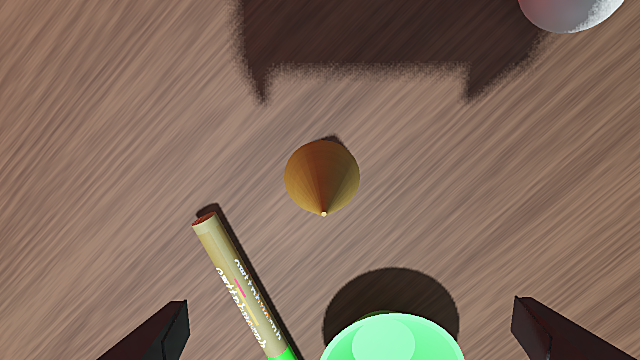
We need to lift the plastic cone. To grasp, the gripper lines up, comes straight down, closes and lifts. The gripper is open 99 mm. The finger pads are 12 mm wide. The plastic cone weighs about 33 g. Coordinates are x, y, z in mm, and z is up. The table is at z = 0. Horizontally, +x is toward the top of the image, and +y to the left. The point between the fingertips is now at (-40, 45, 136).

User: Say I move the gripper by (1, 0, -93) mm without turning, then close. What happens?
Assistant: It's held firmly, and lifts cleanly.
